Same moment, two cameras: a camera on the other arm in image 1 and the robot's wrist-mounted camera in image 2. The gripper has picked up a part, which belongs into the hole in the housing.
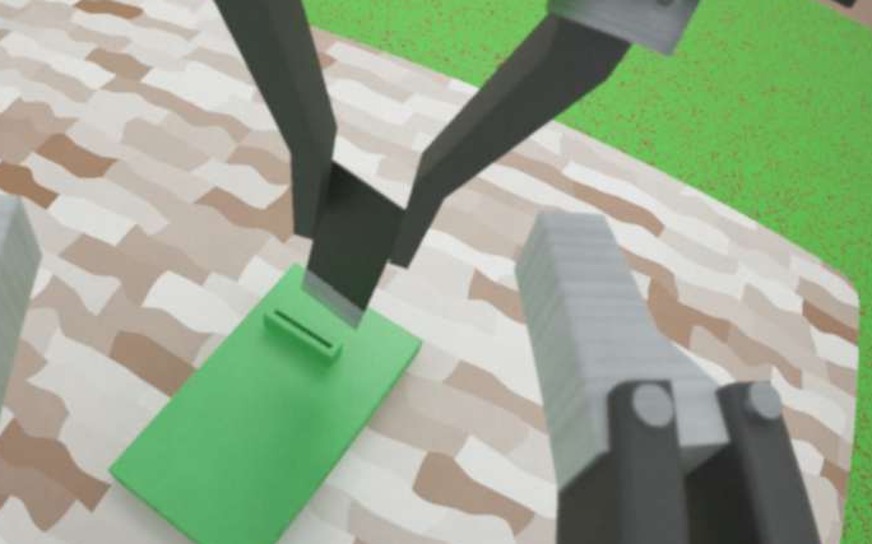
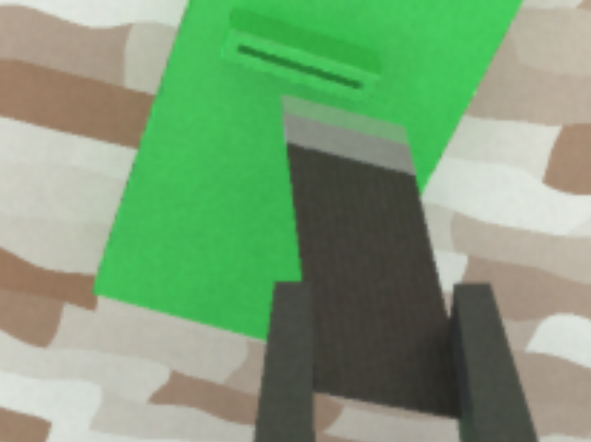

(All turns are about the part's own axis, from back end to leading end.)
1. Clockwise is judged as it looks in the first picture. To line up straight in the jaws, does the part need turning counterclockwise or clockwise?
counterclockwise
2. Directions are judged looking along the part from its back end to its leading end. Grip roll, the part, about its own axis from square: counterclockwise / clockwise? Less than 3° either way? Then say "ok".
clockwise
